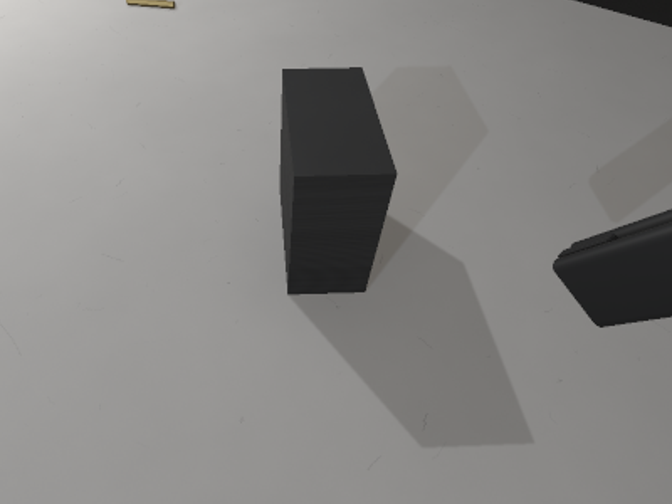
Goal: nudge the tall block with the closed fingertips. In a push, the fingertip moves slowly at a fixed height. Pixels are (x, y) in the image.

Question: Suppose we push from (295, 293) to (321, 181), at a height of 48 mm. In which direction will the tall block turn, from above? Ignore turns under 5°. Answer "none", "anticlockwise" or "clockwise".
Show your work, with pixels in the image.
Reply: In the image, it goes mostly up.
The center of mass is at (324, 182). Projected to the push's height, it's at (328, 152).
The push's line passes through the center of mass.
Pushing up, through the center of mass, slides it with almost no turn.
Answer: none
